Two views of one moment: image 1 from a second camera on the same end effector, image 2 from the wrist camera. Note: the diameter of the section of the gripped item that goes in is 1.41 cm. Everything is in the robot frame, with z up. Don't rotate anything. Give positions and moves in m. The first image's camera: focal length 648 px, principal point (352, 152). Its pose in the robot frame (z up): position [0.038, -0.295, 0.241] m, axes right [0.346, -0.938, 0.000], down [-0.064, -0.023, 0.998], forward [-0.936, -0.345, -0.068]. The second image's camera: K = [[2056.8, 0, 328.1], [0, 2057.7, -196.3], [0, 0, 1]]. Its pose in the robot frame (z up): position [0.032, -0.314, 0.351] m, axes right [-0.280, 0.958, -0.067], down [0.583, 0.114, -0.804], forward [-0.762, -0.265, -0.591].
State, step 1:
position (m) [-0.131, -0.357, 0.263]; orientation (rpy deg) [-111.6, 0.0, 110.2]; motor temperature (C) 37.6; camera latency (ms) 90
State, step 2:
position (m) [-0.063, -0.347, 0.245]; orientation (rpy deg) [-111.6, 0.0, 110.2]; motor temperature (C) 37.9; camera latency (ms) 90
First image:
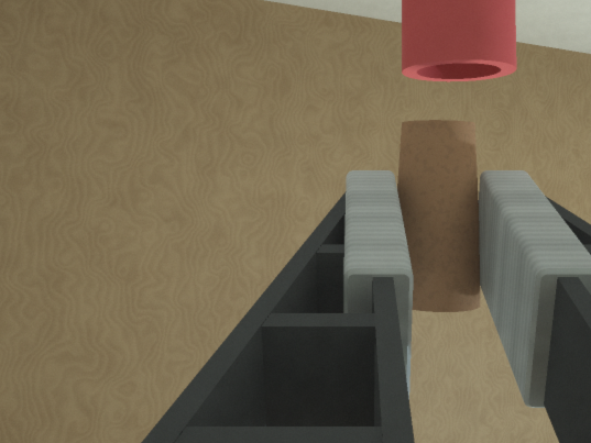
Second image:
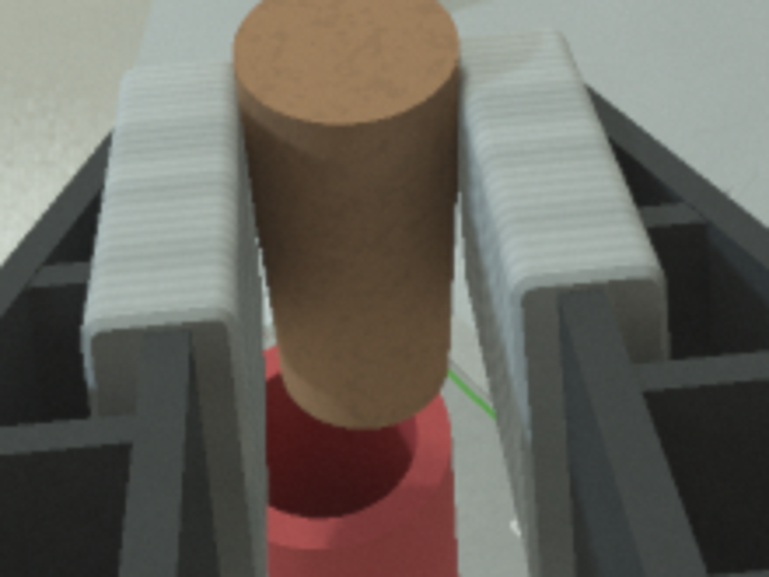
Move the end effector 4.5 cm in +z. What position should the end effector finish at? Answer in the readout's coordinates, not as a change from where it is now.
[-0.063, -0.347, 0.290]
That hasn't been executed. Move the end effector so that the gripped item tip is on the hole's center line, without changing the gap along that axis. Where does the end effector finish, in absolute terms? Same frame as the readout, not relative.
[-0.062, -0.351, 0.245]
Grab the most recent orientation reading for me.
[-111.6, 0.0, 110.2]
